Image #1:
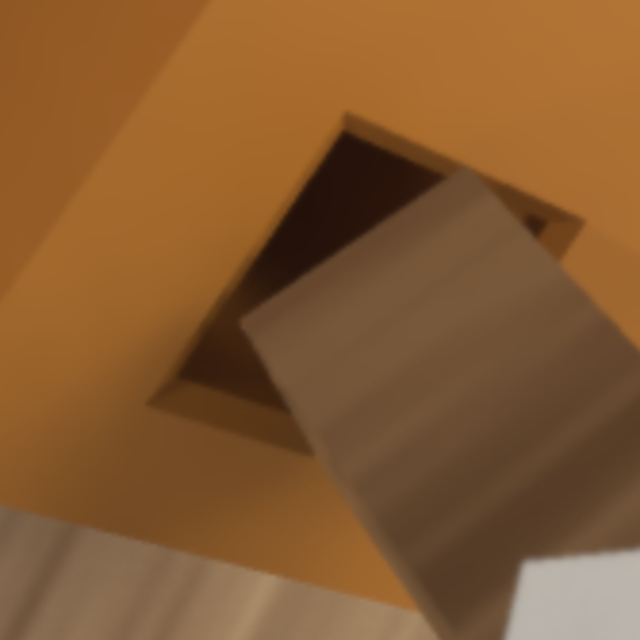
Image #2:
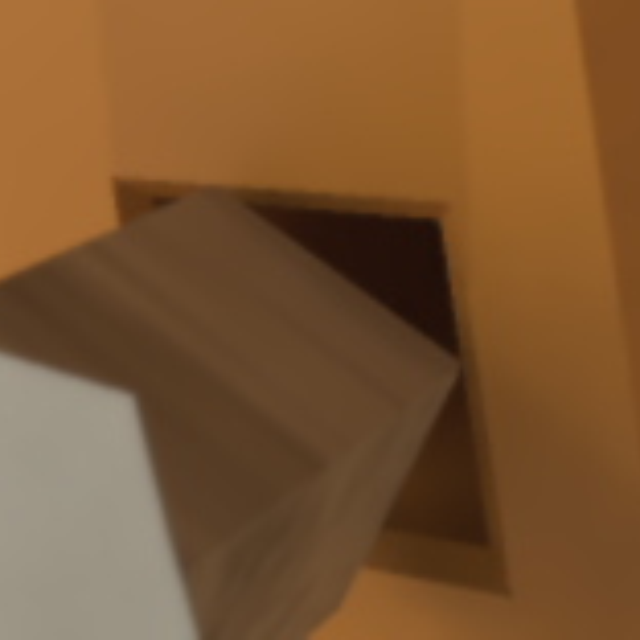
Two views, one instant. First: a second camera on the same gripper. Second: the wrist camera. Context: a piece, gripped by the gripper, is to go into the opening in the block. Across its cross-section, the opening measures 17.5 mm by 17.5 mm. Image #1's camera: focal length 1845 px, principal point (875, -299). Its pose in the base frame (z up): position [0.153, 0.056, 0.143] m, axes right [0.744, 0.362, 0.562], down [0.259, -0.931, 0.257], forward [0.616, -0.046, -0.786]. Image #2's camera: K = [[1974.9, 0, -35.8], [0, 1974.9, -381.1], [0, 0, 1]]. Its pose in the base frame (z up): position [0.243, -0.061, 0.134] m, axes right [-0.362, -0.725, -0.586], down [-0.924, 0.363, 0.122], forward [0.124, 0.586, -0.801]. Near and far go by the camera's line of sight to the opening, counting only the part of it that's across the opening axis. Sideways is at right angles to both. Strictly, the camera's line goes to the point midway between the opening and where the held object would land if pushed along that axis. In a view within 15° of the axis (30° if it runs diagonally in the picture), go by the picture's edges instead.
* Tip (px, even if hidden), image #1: (390, 314)
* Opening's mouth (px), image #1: (380, 307)
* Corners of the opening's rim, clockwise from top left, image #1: (350, 140), (558, 232), (407, 462), (181, 390)
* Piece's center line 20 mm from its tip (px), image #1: (553, 518)
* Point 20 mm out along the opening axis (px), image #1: (507, 495)
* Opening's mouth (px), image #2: (300, 376)
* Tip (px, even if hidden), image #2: (283, 386)
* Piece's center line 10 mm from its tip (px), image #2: (189, 447)
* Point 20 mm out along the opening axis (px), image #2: (103, 564)
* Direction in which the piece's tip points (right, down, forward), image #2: [0.59, 0.01, 0.81]
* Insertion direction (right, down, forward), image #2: [0.59, -0.12, 0.80]
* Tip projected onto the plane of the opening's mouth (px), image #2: (295, 375)
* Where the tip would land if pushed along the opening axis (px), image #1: (382, 302)
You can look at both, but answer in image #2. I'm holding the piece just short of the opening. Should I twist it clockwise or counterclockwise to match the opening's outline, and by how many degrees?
Counterclockwise, 31 degrees.
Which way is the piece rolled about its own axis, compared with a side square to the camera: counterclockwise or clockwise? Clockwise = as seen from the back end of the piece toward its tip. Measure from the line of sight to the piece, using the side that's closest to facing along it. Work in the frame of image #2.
Counterclockwise
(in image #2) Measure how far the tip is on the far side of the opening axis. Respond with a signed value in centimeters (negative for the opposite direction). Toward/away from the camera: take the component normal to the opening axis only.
0.03
